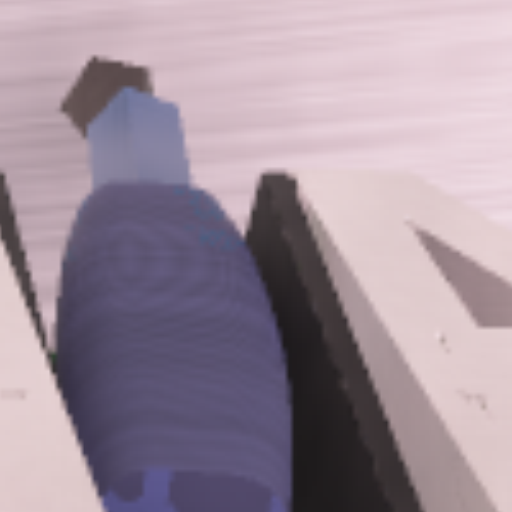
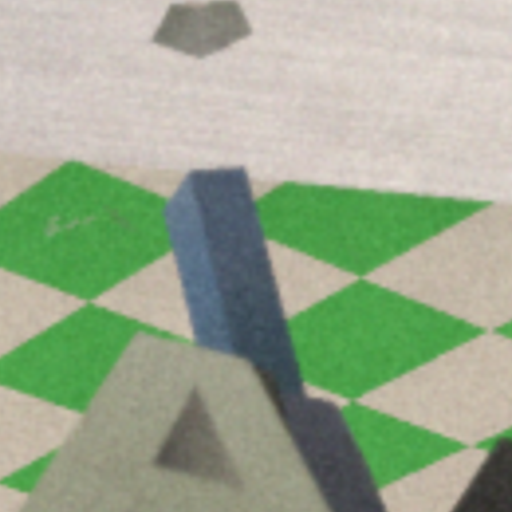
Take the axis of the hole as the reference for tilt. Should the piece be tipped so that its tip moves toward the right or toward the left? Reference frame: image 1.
Its tip should move toward the left.
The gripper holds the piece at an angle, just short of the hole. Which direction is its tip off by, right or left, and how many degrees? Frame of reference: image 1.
Right, 3 degrees
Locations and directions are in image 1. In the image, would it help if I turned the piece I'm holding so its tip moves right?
No
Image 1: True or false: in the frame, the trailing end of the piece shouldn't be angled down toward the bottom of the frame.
True
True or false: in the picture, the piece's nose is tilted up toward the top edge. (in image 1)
True
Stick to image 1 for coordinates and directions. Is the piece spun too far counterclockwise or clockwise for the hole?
Clockwise
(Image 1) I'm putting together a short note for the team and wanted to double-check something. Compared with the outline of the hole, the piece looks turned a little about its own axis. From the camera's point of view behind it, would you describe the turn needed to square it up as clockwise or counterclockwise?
Counterclockwise
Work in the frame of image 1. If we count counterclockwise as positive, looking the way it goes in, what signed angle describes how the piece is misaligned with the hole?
-9°
